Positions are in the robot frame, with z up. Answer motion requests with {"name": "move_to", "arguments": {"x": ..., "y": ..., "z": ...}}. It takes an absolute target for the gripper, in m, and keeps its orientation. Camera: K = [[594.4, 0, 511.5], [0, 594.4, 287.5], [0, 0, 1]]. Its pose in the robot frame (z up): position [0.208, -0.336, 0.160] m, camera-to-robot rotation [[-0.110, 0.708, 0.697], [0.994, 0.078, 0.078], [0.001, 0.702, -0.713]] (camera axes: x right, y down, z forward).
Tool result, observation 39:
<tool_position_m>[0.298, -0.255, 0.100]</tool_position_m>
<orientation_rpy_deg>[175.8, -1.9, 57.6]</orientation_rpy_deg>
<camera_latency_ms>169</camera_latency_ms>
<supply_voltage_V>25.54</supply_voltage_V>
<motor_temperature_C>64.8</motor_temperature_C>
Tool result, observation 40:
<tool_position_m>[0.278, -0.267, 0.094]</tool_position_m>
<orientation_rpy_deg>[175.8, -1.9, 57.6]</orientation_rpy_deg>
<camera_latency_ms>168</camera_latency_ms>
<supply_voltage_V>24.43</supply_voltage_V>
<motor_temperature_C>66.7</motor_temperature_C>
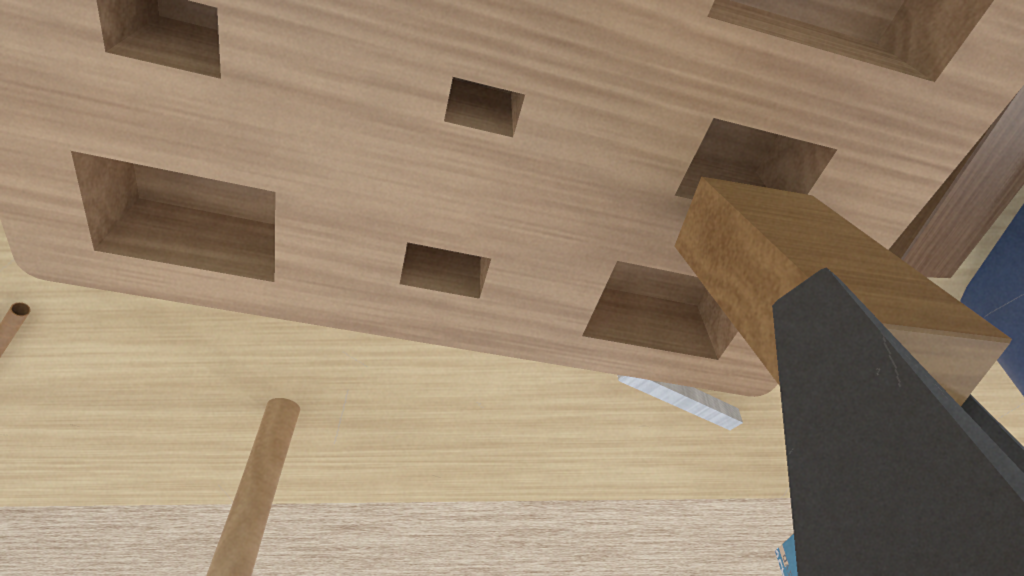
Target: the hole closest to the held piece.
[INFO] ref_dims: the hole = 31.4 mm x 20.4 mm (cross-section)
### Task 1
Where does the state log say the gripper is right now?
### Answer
[0.278, -0.267, 0.094]

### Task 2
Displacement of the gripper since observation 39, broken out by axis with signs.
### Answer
[-0.020, -0.012, -0.006]
